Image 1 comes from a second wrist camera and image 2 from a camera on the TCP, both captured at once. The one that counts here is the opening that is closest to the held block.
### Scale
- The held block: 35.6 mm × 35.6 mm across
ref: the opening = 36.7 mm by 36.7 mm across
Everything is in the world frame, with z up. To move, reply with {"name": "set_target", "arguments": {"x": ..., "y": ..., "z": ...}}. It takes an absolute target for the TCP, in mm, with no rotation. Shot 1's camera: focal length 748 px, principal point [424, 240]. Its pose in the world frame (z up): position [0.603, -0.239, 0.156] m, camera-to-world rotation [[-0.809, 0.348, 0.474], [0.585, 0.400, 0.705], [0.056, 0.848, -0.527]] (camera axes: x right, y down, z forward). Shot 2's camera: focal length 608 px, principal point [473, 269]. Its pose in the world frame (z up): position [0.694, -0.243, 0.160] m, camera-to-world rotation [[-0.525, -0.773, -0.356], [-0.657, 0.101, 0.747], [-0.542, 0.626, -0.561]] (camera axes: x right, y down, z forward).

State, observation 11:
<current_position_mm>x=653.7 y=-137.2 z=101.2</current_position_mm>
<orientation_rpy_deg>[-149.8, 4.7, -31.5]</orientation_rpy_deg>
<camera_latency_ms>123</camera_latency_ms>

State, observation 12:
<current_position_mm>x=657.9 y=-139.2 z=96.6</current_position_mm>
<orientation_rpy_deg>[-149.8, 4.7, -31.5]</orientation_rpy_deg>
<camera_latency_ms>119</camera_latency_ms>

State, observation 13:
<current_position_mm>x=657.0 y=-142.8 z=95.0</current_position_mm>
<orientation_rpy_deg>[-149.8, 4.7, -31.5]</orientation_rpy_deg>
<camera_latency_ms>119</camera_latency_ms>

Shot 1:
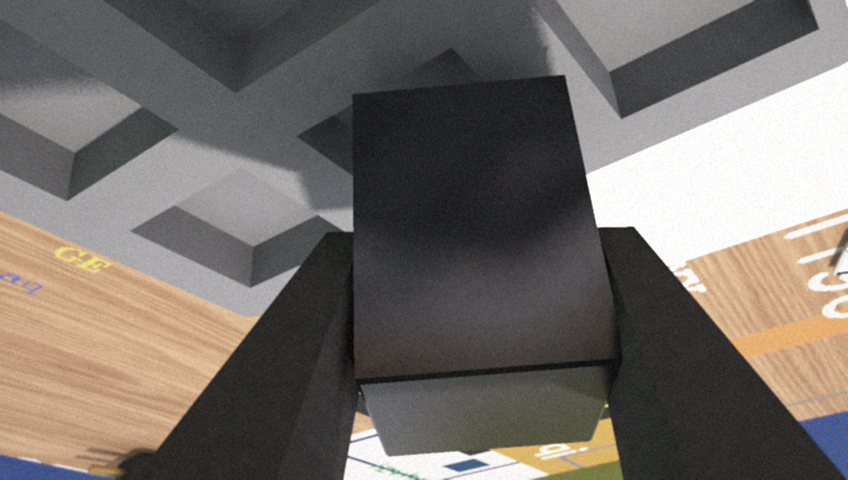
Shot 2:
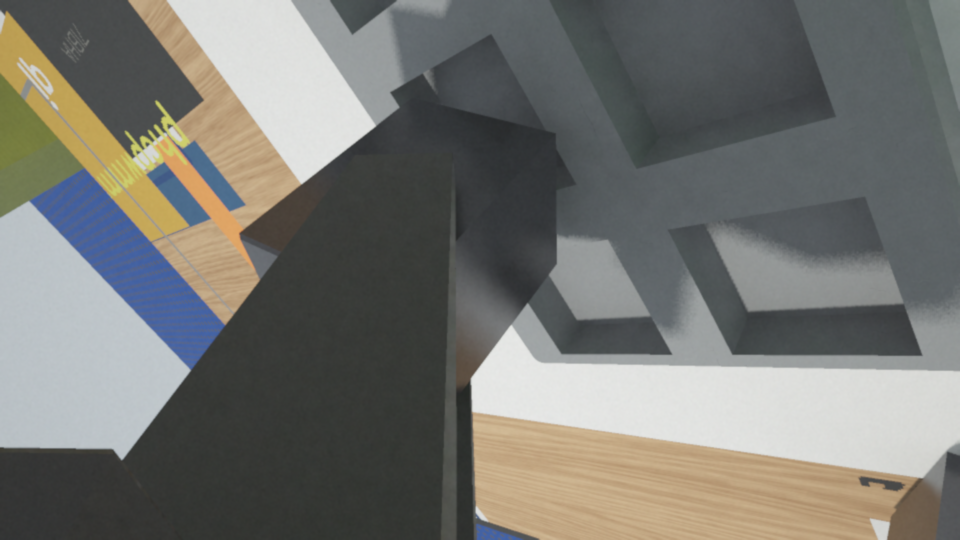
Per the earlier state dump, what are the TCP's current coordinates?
x=657.0 y=-142.8 z=95.0
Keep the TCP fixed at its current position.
{"name": "set_target", "arguments": {"x": 657.0, "y": -142.8, "z": 95.0}}
